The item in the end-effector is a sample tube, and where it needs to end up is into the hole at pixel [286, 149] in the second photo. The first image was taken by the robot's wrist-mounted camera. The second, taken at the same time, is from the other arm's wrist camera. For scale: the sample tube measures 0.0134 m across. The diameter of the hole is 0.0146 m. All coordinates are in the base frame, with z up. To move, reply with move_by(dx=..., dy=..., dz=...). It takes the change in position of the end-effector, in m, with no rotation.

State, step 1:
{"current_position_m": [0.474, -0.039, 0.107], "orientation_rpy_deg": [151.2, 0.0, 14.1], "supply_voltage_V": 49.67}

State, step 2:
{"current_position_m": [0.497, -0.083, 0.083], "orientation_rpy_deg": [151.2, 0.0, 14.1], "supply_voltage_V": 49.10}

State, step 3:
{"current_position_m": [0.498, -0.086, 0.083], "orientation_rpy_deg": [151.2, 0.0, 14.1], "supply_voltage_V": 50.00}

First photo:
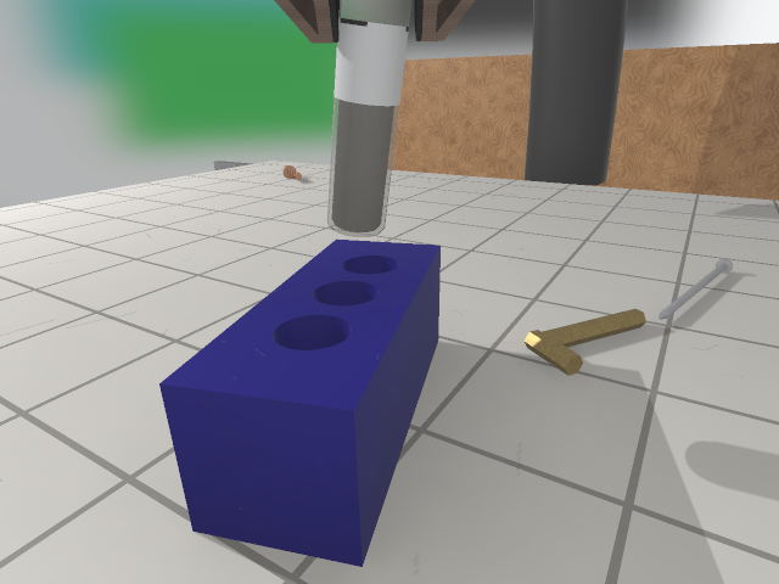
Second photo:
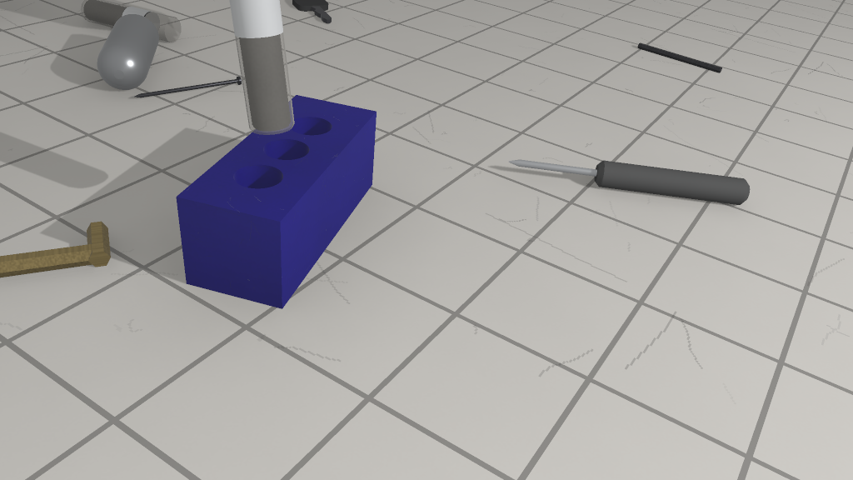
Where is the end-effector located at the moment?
[0.498, -0.086, 0.083]
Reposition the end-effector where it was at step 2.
move_by(dx=-0.001, dy=0.003, dz=0.000)
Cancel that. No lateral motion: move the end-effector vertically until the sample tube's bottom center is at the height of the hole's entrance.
move_by(dx=0.000, dy=0.000, dz=-0.012)
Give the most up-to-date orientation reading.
[151.2, 0.0, 14.1]
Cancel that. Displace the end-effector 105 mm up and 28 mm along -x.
move_by(dx=-0.028, dy=0.000, dz=0.105)
